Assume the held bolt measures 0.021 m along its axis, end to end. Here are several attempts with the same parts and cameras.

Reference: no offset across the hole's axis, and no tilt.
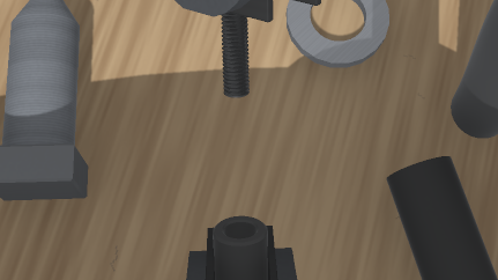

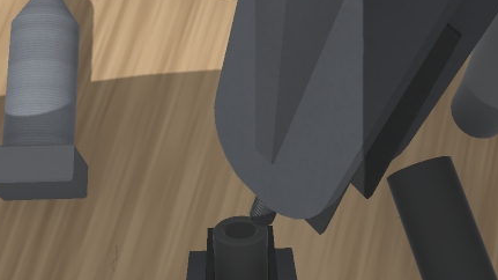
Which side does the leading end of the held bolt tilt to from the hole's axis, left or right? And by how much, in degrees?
Left, 14°

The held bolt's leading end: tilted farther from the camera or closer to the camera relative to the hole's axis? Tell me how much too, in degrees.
Farther, 26°

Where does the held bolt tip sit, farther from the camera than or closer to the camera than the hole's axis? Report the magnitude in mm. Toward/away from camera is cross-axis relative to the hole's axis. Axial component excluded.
Closer, 3.9 mm

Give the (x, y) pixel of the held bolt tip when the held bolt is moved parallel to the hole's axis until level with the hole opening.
(262, 241)

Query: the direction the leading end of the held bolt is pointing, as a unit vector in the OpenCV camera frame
[-0.24, 0.69, 0.68]

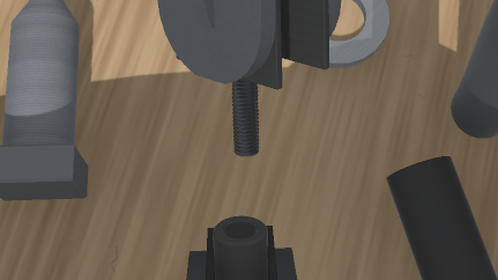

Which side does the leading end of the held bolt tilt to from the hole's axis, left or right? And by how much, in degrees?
0°

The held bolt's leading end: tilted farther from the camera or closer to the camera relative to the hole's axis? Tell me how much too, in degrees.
0°

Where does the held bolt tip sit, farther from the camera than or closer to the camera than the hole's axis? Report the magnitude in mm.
Farther, 1.0 mm

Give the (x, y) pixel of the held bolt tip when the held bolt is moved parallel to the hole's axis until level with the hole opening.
(248, 225)

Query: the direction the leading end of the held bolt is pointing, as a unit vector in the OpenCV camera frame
[0.02, 0.94, 0.33]

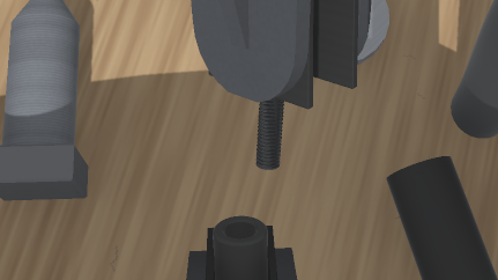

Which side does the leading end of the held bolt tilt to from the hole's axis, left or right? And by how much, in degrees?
Left, 4°

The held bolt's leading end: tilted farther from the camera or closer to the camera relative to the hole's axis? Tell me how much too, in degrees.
0°

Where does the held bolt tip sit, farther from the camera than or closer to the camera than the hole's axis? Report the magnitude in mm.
Farther, 5.6 mm

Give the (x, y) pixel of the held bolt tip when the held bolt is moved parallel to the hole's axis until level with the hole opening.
(268, 210)

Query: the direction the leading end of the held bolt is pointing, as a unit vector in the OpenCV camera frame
[-0.06, 0.95, 0.32]

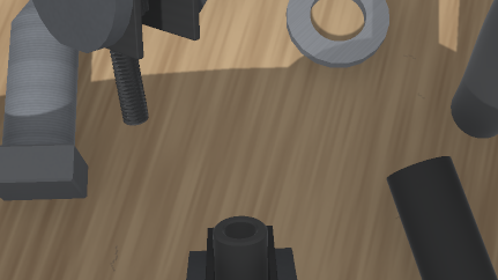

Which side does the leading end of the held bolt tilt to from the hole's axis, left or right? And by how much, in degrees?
Right, 6°

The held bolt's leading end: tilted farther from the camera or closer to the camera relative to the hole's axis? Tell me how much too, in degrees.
Farther, 6°

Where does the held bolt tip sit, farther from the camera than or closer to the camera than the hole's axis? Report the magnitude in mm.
Farther, 1.7 mm

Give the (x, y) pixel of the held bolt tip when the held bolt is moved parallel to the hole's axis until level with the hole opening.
(143, 229)

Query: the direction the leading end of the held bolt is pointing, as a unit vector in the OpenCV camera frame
[0.10, 0.90, 0.42]

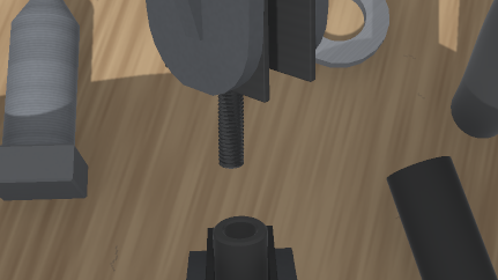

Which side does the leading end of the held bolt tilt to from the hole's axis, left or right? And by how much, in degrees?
Left, 1°

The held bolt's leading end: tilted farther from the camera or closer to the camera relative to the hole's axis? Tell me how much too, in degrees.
Closer, 3°

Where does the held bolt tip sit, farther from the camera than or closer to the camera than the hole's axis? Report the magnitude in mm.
Farther, 0.4 mm

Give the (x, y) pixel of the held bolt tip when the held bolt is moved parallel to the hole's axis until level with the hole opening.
(233, 227)

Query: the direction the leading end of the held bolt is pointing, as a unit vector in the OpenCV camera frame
[0.00, 0.96, 0.28]

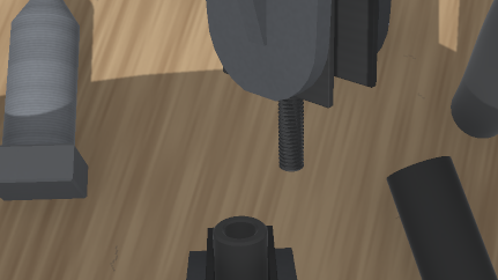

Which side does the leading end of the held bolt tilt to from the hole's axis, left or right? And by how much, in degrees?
0°

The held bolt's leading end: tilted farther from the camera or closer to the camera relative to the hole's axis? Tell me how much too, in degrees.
0°

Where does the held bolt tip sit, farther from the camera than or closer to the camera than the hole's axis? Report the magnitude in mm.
Farther, 1.3 mm

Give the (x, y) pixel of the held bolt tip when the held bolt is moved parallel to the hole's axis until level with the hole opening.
(291, 223)

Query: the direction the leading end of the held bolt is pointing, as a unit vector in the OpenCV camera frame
[0.02, 0.95, 0.32]

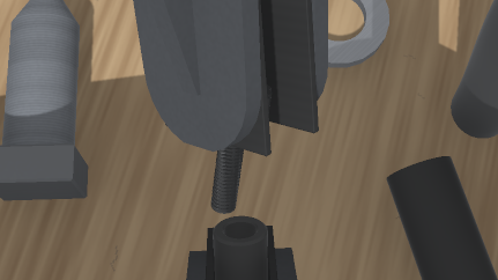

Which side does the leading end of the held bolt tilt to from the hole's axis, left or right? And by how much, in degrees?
Left, 8°

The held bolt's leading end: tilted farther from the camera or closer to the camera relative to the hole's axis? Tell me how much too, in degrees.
Farther, 7°

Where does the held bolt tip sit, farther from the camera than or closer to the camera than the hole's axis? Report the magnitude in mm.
Closer, 2.0 mm

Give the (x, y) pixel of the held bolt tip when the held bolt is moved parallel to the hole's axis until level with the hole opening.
(224, 236)

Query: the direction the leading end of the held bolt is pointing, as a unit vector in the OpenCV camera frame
[-0.13, 0.89, 0.43]
